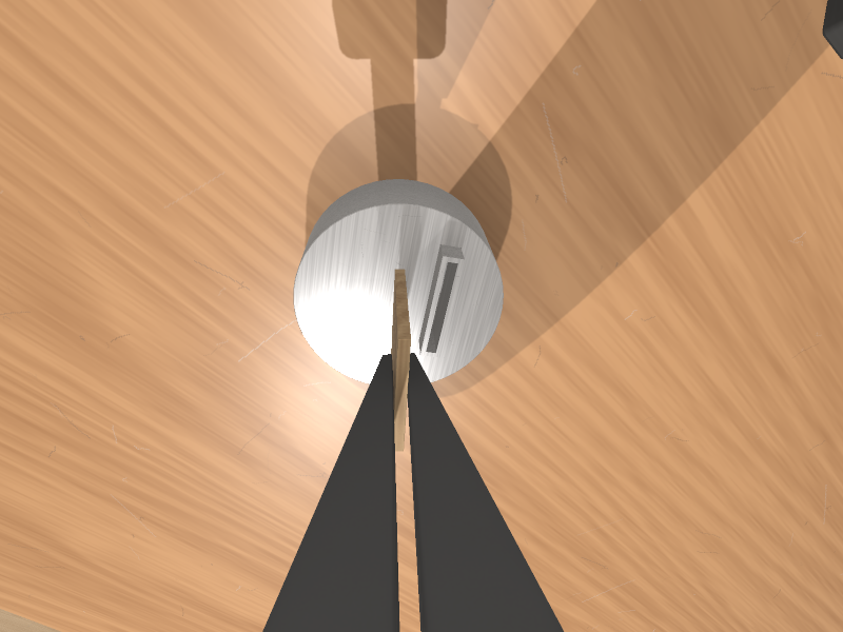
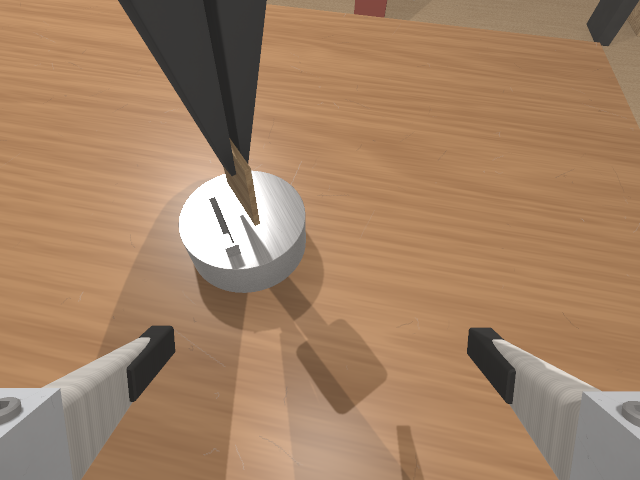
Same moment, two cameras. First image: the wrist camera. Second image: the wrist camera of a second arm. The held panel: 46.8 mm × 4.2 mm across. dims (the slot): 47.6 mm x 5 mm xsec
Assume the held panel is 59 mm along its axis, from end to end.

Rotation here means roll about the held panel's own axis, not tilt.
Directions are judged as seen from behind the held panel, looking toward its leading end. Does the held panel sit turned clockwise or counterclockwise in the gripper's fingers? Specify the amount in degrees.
5° clockwise
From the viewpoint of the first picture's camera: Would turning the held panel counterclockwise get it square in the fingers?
Yes
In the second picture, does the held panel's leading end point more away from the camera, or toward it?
Away
